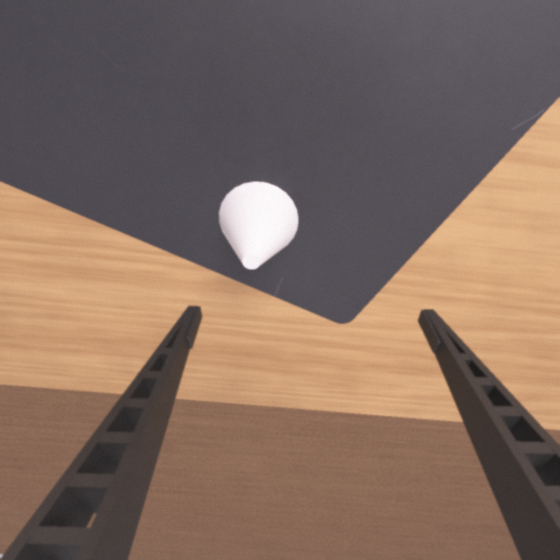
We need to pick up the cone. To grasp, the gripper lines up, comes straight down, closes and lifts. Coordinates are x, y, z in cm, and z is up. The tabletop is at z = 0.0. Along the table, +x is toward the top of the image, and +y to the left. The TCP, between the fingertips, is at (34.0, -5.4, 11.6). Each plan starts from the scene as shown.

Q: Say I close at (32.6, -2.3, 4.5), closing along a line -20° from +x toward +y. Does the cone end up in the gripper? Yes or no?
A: Yes

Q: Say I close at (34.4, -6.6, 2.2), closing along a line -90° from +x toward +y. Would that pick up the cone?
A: No.

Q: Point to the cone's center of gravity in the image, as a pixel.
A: (256, 231)
